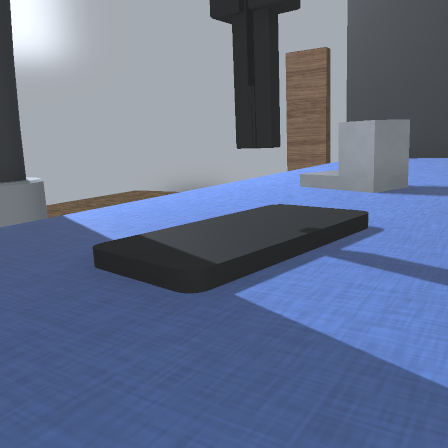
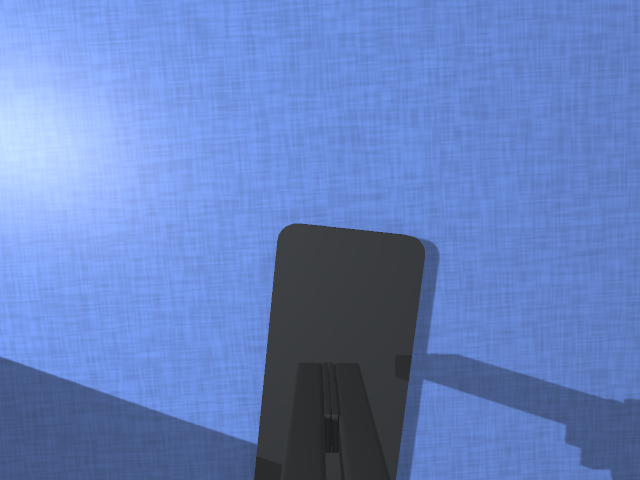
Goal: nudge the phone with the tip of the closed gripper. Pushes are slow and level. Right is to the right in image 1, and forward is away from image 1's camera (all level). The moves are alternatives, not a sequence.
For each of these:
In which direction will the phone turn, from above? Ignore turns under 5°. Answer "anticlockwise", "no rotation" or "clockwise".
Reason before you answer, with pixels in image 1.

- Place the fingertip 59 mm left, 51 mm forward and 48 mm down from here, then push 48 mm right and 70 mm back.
Center of mass: (247, 235)
Path: (175, 216) to (244, 233)
The line of the push goes through the center of mass.
That leaves almost no lever to turn it.
Answer: no rotation

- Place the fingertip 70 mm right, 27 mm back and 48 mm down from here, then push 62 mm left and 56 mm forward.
Center of mass: (247, 235)
Path: (387, 229) to (268, 217)
Looking along the push, its line passes 50 mm right of the center of mass.
Pushing on the right turns it counterclockwise.
Answer: anticlockwise

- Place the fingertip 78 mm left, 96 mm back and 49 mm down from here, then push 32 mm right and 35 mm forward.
Center of mass: (247, 235)
Path: (90, 280) to (177, 255)
Looking along the push, its line passes 1 mm left of the center of mass.
That leaves almost no lever to turn it.
Answer: no rotation
